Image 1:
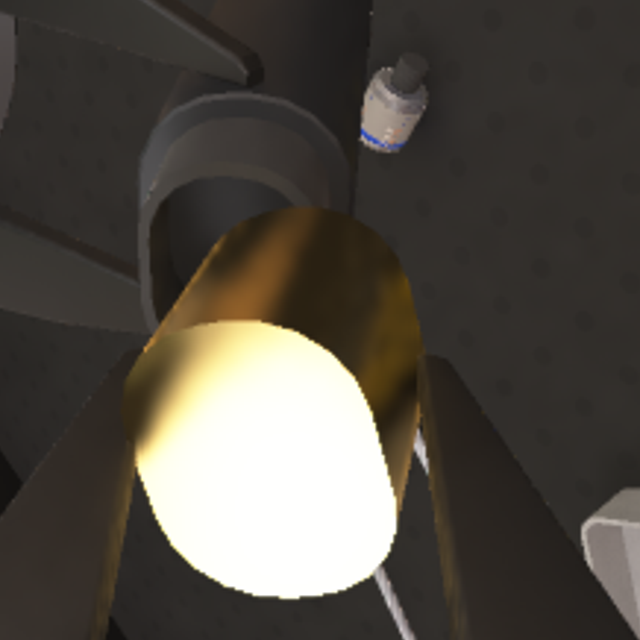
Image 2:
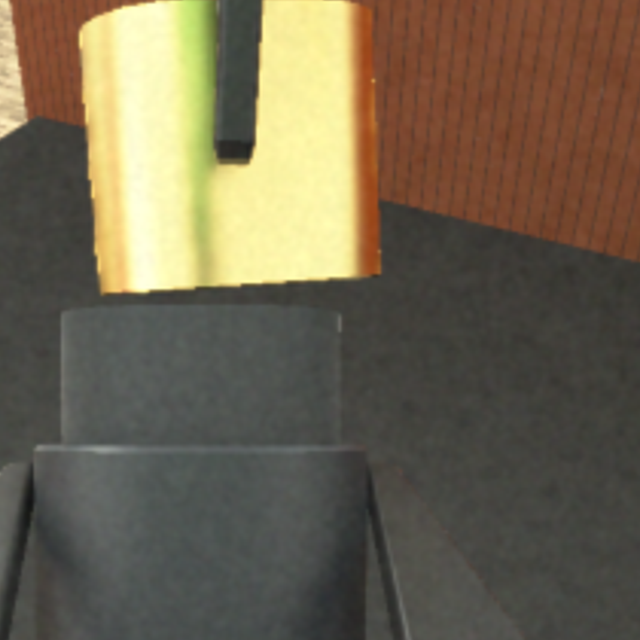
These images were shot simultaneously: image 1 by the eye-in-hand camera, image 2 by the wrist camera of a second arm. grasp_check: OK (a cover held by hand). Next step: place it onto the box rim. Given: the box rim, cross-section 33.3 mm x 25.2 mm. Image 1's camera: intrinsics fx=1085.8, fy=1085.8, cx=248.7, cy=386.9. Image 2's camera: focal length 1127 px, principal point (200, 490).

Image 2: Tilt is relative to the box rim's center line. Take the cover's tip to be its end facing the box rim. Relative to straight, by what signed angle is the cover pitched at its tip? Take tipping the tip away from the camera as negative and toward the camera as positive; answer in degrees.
-7.5°

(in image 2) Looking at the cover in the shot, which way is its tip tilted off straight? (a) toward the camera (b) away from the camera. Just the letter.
b

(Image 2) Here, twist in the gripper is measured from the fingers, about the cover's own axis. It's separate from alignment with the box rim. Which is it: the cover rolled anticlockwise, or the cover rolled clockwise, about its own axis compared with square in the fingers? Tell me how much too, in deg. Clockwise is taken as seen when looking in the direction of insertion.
anticlockwise, 17.0°

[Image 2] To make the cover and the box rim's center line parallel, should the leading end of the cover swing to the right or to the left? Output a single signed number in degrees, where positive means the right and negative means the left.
-3.6

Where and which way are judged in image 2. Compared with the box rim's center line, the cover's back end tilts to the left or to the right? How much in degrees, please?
left, 3.6°

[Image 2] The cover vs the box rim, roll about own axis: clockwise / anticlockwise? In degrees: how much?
anticlockwise, 17.6°

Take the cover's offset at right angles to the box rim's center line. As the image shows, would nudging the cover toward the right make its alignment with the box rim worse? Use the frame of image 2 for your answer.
Yes

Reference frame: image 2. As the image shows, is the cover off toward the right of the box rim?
Yes

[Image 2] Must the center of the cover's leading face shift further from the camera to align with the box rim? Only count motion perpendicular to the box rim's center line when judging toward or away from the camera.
no

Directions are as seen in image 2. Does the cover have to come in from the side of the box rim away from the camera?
Yes
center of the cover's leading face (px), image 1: (314, 334)
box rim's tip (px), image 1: (229, 276)
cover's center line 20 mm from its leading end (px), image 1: (281, 412)
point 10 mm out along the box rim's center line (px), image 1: (219, 314)
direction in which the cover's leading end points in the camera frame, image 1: [0.24, -0.51, 0.83]
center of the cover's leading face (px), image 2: (240, 285)
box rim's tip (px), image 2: (200, 316)
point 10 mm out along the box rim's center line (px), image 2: (200, 232)
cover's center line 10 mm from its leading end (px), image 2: (236, 207)
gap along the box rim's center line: 0.005 m
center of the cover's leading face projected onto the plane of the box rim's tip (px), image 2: (240, 325)
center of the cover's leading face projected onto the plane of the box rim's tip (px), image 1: (317, 314)
